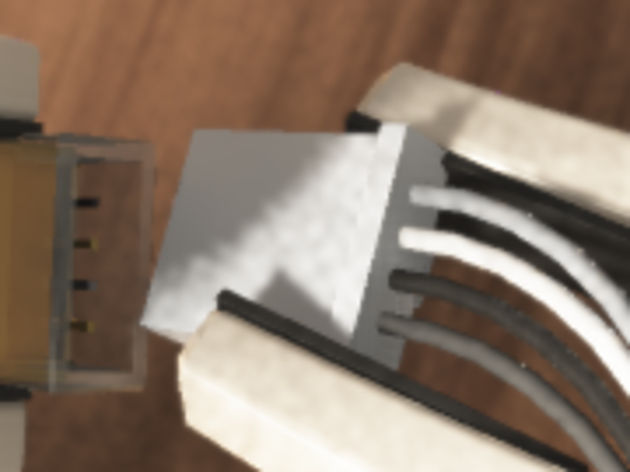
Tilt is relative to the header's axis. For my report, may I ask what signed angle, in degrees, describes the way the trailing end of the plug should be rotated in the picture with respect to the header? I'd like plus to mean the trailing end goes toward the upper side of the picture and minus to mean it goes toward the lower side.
+2.9°
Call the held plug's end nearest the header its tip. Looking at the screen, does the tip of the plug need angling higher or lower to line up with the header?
Lower
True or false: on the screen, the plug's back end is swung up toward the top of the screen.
False
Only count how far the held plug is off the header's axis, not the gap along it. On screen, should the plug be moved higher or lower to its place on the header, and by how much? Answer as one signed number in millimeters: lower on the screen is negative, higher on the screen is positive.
-2.2 mm
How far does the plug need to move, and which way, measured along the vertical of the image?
2.2 mm toward the bottom
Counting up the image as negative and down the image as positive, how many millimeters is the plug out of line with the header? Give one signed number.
-2.2 mm
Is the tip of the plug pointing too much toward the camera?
Yes
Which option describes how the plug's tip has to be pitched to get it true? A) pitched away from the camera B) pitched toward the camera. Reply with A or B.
A
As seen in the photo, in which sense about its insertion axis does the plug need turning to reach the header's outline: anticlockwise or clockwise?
anticlockwise
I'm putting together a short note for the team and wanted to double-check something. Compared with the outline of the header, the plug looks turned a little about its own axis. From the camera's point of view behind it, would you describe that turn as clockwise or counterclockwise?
Clockwise
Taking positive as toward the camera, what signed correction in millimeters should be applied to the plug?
+7.0 mm
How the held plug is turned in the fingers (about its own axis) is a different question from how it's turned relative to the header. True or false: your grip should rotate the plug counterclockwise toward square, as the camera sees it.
False
